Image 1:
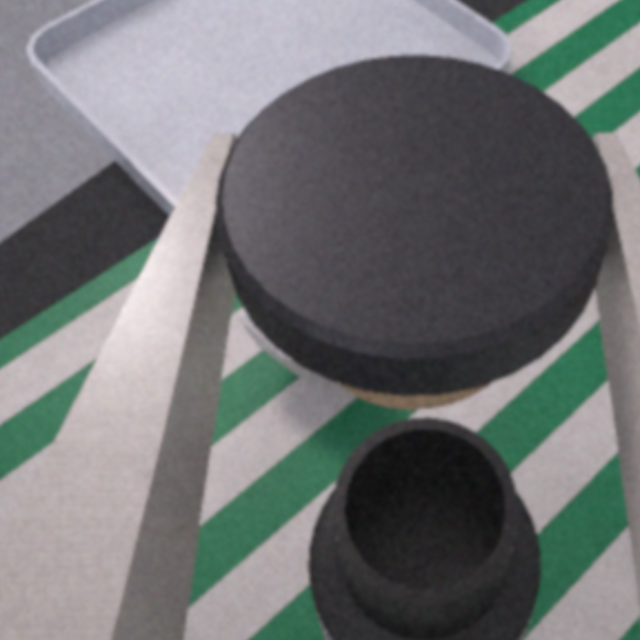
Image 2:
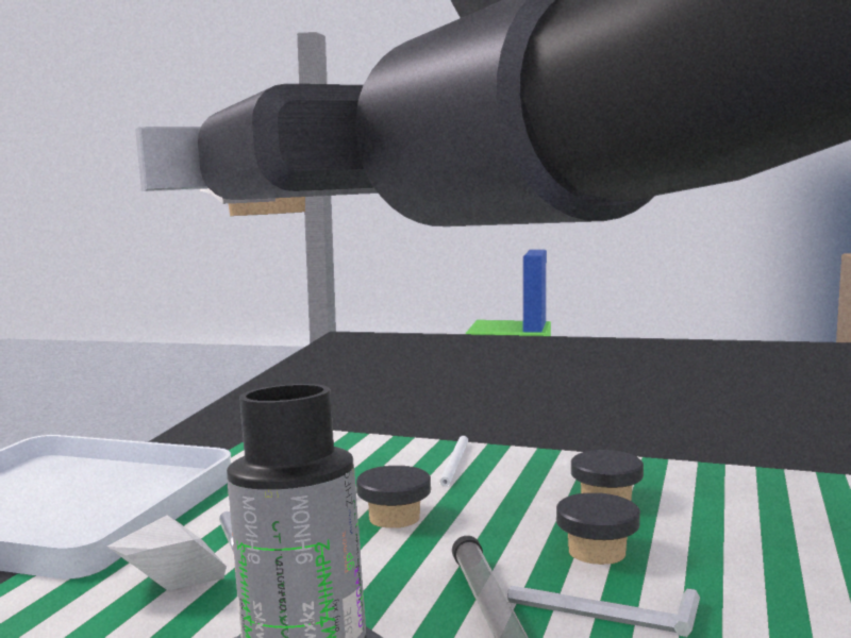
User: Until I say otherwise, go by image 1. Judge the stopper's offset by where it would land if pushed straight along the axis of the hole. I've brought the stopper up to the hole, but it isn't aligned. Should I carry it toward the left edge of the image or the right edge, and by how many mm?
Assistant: The right edge, 2 mm
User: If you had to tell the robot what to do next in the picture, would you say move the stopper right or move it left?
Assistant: I'd say move it right.
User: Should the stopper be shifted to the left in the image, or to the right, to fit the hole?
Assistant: It should be shifted to the right.
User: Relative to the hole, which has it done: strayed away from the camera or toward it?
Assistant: toward
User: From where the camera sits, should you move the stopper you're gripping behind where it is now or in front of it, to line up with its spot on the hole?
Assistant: Behind
